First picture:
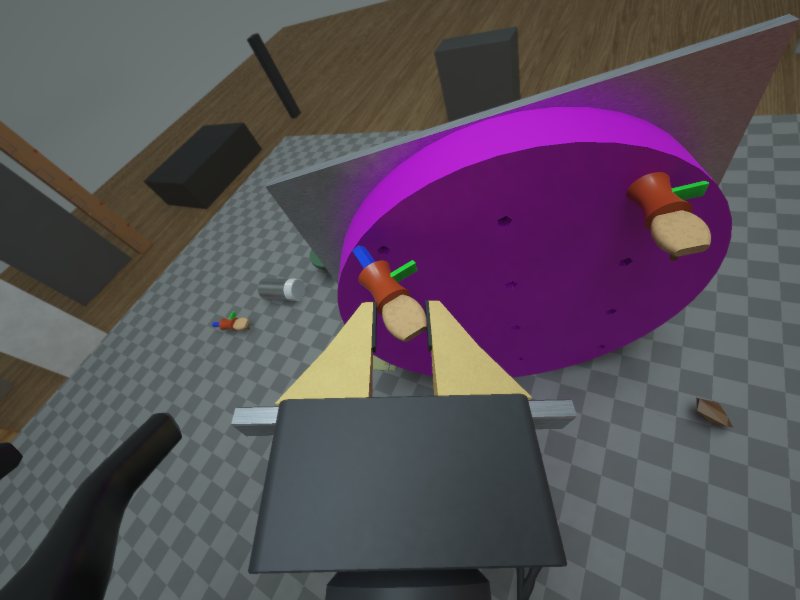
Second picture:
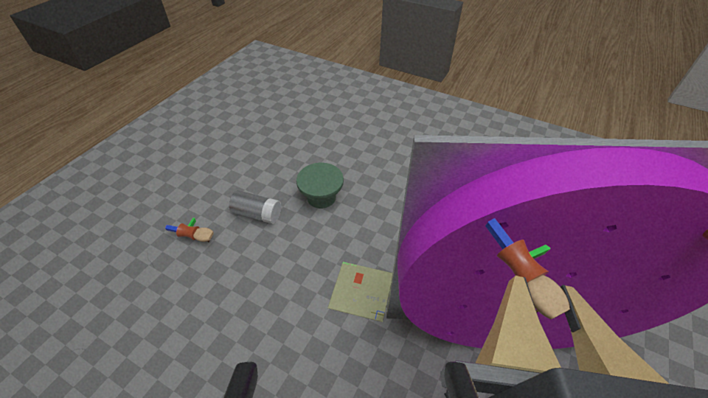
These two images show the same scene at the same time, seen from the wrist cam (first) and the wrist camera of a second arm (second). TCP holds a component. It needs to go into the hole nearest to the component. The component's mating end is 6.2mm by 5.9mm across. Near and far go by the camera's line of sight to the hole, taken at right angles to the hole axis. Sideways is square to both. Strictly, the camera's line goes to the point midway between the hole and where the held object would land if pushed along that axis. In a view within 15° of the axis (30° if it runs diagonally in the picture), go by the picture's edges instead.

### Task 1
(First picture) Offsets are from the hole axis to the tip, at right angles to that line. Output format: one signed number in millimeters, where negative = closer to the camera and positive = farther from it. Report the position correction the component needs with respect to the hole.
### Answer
4
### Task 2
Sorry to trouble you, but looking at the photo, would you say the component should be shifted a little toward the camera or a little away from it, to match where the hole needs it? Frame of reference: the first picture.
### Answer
away
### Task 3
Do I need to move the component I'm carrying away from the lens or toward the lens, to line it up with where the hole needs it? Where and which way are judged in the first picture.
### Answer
I need to move it away from the lens.
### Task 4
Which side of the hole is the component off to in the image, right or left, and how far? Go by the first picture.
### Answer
Left, 12 mm
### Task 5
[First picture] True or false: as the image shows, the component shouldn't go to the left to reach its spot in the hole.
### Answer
True
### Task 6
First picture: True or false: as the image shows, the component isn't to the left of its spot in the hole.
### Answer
False
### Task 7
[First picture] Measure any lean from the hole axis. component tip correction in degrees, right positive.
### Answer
28
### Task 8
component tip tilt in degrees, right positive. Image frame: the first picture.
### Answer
-28
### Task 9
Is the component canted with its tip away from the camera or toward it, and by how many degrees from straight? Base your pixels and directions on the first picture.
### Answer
Tip away from the camera, 3°
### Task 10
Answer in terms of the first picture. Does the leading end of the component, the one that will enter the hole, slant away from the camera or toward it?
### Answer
away
